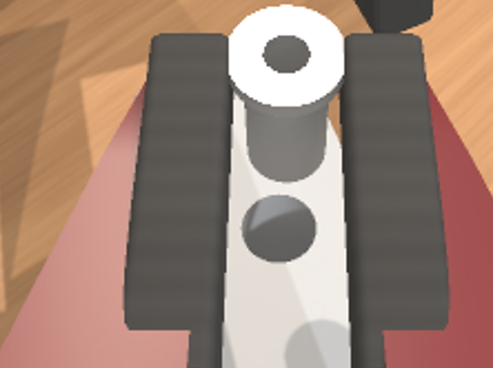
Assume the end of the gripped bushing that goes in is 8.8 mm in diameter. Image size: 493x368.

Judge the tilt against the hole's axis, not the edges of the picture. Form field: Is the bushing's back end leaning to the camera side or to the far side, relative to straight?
The back end leans 5.2° to the camera side.
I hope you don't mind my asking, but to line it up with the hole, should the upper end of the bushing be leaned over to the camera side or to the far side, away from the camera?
Far side
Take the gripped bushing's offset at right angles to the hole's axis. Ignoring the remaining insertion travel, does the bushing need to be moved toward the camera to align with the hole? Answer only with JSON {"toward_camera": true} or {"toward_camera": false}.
{"toward_camera": false}
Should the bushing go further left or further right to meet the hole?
left
